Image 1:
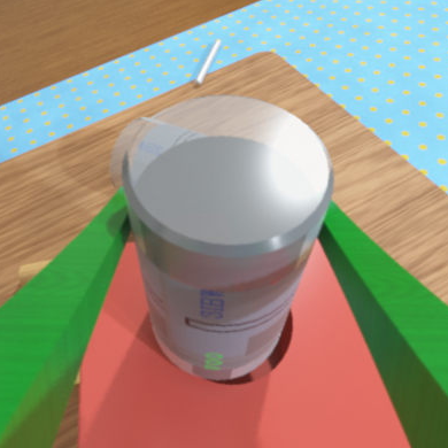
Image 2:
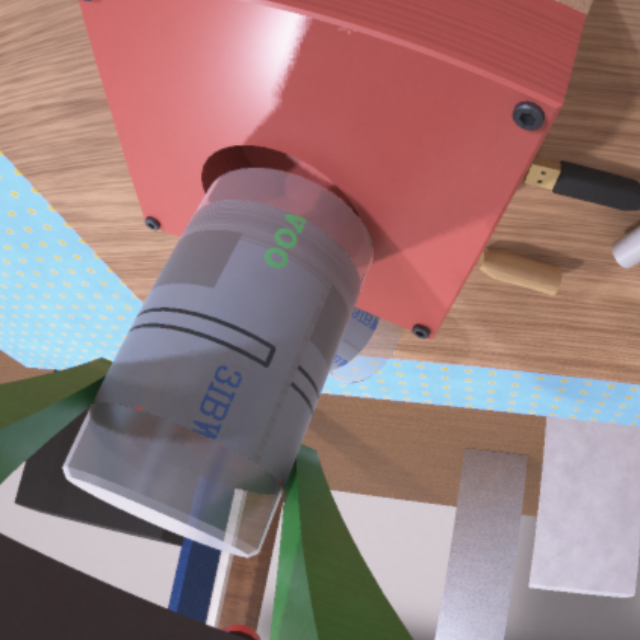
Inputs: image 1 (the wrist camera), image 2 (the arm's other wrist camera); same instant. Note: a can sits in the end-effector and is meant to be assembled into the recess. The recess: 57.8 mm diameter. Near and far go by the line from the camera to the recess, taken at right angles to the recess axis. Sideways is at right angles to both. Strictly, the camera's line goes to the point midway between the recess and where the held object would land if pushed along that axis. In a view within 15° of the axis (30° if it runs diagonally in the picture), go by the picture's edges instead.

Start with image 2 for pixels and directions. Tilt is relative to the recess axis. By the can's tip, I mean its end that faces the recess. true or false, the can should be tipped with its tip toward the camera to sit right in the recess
true

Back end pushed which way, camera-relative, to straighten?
Away from the camera.

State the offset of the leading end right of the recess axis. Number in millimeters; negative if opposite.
+5.5

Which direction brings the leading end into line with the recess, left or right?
Left
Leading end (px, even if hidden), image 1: [216, 310]
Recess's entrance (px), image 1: [228, 314]
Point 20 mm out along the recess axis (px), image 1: [233, 292]
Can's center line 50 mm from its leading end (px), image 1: [221, 251]
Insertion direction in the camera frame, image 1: [-0.08, 0.71, 0.70]
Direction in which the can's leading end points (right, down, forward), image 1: [-0.02, 0.68, 0.73]
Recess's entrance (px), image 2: [279, 210]
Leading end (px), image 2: [289, 227]
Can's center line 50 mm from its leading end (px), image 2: [226, 360]
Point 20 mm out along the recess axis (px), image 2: [251, 257]
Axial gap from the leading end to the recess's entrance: 4.2 mm
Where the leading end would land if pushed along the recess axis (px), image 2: [295, 217]
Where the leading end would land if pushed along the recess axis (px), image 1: [215, 314]

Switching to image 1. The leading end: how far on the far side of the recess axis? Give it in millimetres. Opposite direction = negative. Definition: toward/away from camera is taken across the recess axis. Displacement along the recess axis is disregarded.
-1.7
